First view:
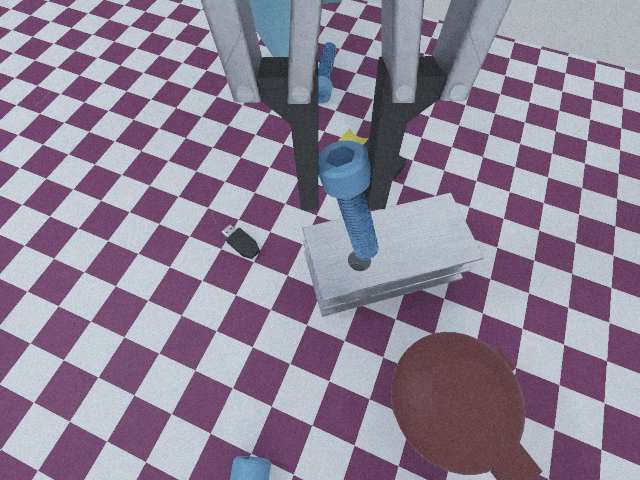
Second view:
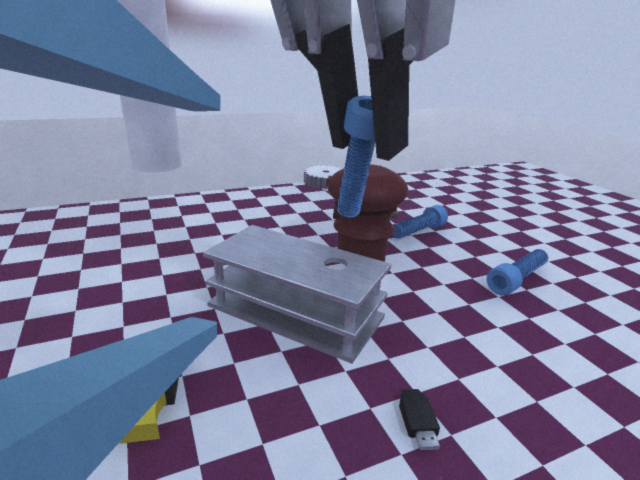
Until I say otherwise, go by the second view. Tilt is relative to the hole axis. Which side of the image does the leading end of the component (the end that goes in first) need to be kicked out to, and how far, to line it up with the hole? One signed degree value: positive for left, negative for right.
-5.3°

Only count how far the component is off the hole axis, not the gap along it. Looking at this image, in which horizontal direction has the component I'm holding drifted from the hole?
To the right.

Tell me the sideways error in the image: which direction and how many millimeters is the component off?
Right, 4.4 mm

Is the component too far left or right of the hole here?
right

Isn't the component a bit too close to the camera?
No

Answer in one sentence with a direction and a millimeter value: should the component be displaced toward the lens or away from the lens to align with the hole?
It should be displaced 5.1 mm toward the lens.

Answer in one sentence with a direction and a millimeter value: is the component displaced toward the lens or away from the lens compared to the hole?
It is displaced 5.1 mm away from the lens.

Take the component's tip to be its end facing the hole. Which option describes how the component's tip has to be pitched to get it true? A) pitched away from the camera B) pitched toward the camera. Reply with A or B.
B
